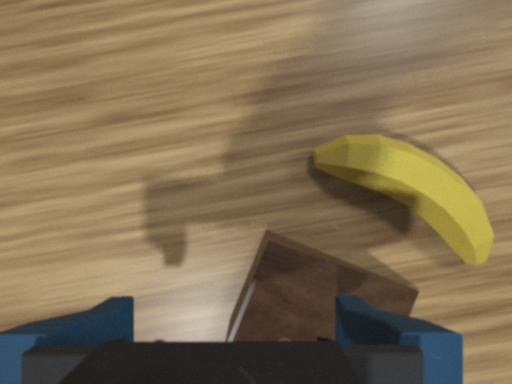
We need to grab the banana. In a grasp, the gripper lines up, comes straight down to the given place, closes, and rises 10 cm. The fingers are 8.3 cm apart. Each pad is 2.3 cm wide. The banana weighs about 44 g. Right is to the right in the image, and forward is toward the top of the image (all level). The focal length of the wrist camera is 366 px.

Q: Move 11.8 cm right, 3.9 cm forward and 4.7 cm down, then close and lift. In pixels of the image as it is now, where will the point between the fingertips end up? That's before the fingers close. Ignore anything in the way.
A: [457, 218]

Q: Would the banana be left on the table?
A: No.
